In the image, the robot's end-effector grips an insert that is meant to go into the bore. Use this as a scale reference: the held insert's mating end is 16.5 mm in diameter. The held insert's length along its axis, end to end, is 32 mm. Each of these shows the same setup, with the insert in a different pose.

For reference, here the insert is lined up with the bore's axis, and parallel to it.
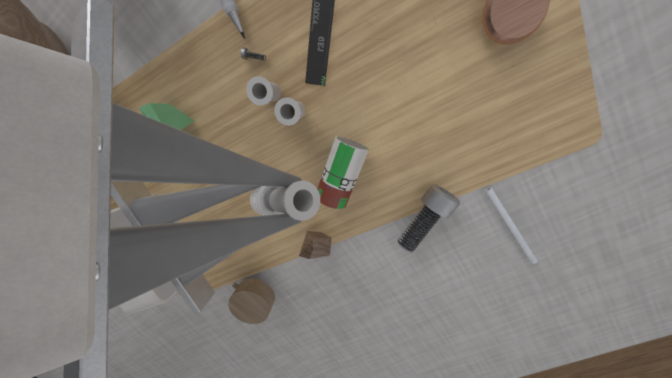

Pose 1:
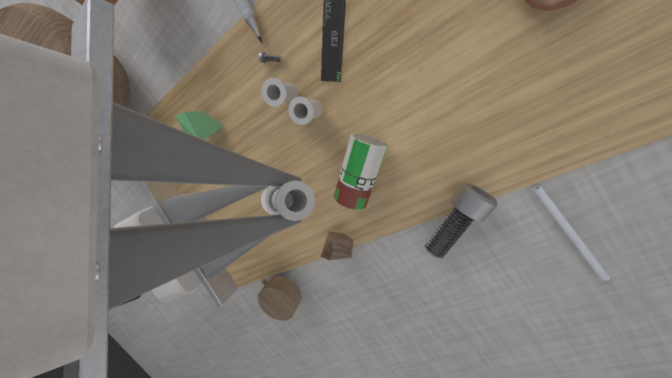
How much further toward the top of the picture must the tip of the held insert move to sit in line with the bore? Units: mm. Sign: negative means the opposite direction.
0.0

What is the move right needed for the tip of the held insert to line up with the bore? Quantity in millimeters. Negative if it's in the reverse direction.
-0.1

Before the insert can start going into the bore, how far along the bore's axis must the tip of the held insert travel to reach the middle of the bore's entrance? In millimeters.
Can't tell exactly when looking along the axis: roughly 0 to 18 mm. A look from the side would help.

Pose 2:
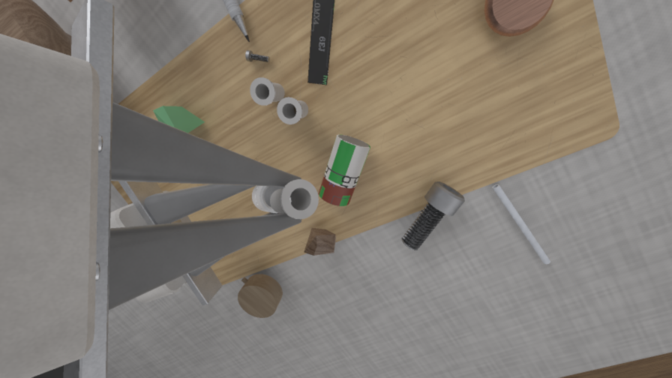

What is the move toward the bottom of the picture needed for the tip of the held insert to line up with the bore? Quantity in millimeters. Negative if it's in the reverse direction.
-3.3
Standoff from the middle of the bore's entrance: 11.6 mm

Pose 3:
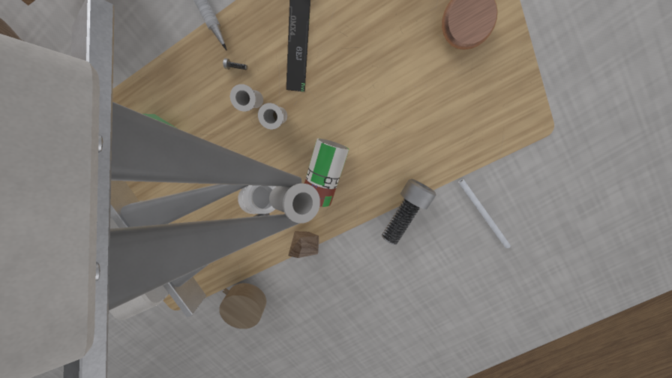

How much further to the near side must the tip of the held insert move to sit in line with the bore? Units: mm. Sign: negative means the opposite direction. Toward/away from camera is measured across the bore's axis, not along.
2.5

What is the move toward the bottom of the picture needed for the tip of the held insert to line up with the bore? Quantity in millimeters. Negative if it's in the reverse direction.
-2.3
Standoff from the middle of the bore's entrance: 21.1 mm

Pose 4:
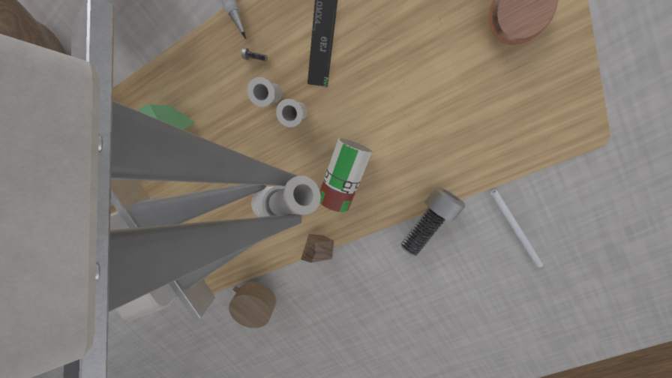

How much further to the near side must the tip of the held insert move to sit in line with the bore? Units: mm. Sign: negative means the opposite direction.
0.2

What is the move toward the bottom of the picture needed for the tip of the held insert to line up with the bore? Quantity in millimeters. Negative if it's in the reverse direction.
0.1
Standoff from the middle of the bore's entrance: 1.7 mm

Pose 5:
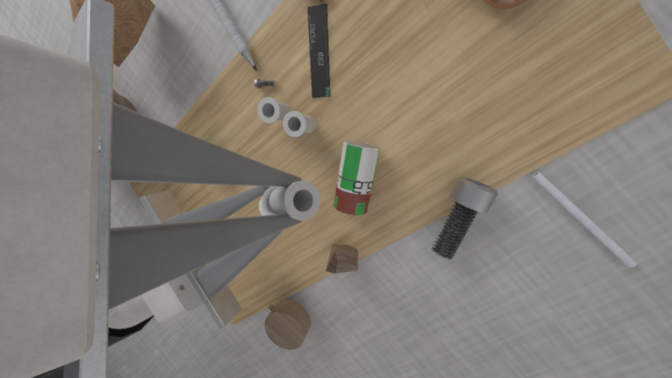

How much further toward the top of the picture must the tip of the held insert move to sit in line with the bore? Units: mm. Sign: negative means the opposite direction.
-0.3

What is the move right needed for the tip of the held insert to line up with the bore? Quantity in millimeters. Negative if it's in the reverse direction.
0.0

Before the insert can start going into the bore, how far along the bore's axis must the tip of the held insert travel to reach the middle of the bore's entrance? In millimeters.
Can't tell exactly when looking along the axis: roughly 5 to 23 mm. A look from the side would help.

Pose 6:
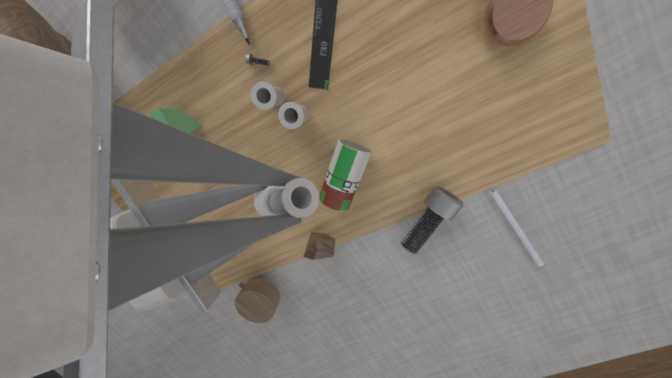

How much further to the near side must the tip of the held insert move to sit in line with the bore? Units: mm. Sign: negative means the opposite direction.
-2.5

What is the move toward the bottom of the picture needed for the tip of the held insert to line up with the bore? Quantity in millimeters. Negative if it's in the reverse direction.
0.3
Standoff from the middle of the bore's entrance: 9.0 mm

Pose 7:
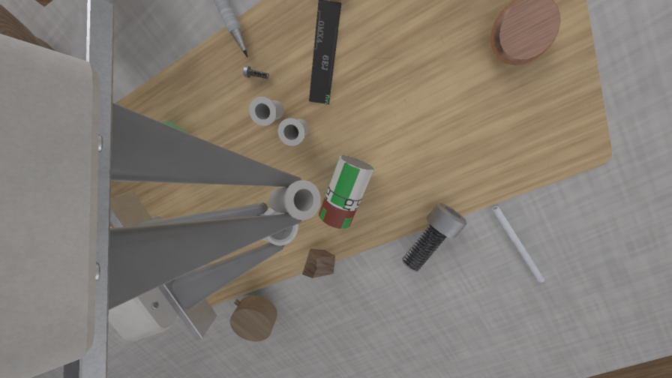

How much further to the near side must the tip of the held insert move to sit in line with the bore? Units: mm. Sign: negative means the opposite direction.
-4.3

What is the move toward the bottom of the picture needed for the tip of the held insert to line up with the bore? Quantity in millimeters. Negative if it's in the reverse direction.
17.5
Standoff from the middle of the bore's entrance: 0.9 mm
